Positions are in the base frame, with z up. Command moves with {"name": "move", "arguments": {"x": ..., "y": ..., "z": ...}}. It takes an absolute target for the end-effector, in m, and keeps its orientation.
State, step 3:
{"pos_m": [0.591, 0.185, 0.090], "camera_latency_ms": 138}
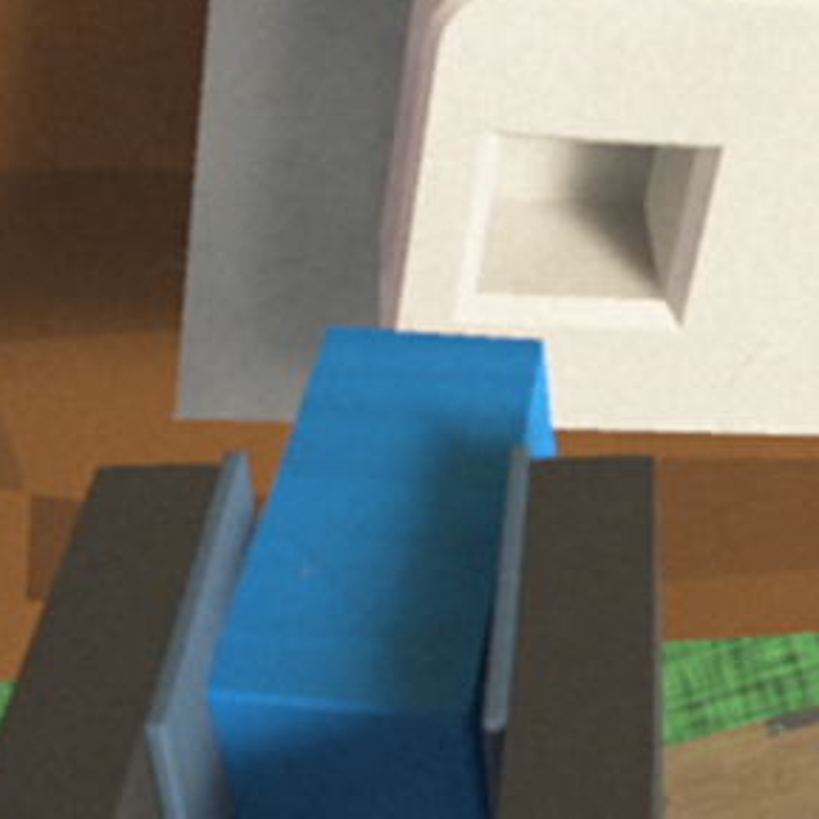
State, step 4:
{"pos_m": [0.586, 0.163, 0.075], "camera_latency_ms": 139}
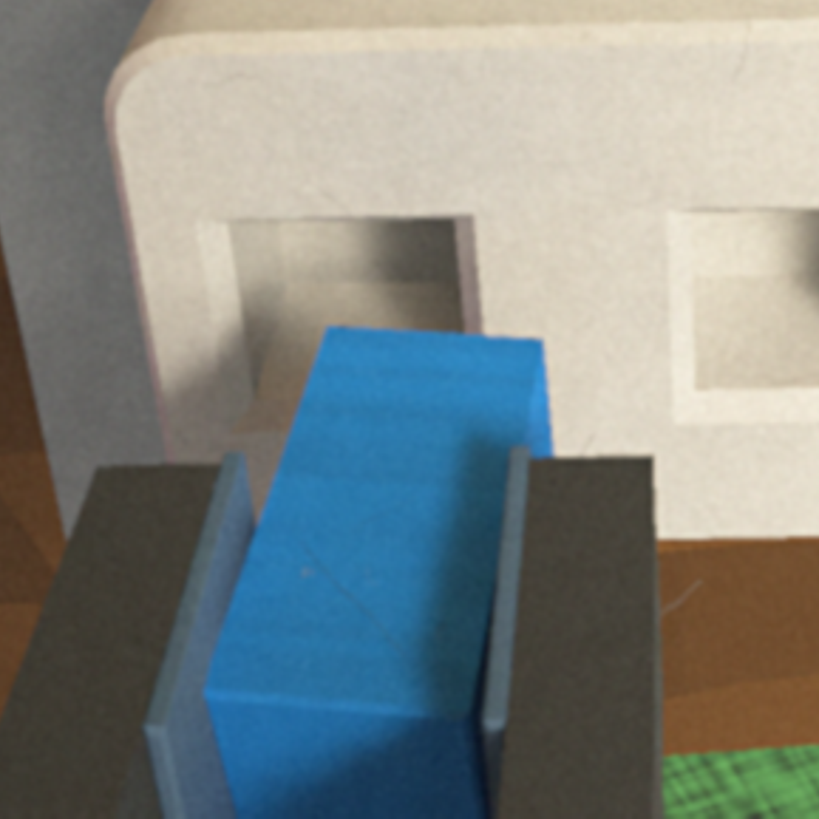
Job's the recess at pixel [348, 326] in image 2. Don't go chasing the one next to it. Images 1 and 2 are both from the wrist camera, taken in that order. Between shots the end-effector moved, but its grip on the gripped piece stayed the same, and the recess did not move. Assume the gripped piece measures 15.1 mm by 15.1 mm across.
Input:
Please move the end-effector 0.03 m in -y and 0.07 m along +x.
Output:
{"name": "move", "arguments": {"x": 0.656, "y": 0.133, "z": 0.075}}

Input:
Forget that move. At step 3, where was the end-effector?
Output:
[0.591, 0.185, 0.090]

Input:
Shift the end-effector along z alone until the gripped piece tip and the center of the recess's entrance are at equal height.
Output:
{"name": "move", "arguments": {"x": 0.586, "y": 0.163, "z": 0.067}}
